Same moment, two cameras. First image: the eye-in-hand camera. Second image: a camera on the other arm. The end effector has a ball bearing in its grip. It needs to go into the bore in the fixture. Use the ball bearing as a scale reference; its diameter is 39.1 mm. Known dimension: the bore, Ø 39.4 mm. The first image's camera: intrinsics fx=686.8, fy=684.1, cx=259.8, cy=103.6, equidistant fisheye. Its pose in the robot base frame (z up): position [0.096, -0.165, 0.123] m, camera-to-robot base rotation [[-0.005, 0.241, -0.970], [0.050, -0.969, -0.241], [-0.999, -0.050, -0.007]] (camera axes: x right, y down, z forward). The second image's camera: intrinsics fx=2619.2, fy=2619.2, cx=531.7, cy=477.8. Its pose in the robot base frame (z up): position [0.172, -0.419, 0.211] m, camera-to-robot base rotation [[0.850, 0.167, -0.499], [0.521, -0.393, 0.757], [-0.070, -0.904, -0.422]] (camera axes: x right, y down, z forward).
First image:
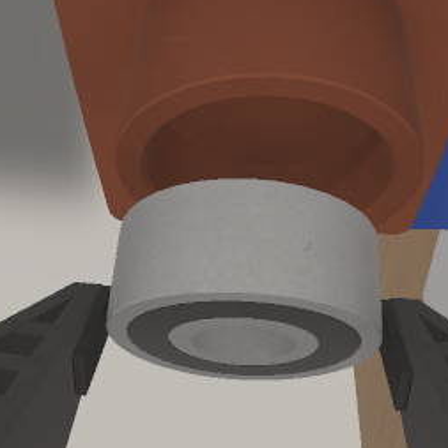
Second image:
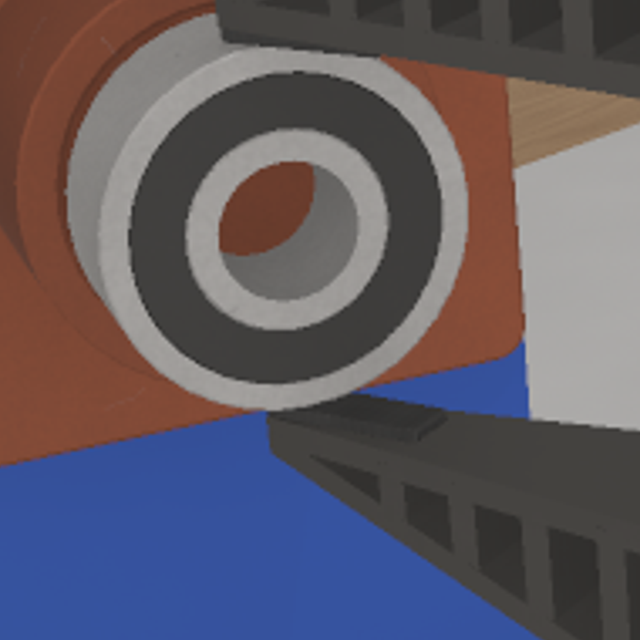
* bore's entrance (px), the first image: (269, 178)
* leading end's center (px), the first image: (248, 247)
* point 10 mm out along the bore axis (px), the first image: (267, 233)
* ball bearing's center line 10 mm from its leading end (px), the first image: (245, 307)
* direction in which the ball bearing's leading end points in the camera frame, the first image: [0.04, -0.78, 0.62]
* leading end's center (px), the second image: (248, 189)
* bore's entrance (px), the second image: (238, 180)
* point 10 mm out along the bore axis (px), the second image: (263, 206)
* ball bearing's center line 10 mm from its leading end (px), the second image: (273, 215)
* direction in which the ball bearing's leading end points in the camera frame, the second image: [-0.36, -0.37, 0.86]
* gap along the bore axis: 11.5 mm
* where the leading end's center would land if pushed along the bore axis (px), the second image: (219, 160)
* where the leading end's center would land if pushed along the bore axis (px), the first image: (251, 183)

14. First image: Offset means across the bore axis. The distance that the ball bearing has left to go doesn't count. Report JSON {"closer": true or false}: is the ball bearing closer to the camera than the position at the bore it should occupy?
{"closer": false}

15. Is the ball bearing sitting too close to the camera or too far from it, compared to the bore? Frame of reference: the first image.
Too far

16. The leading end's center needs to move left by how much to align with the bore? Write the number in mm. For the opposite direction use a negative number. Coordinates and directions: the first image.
-2.7
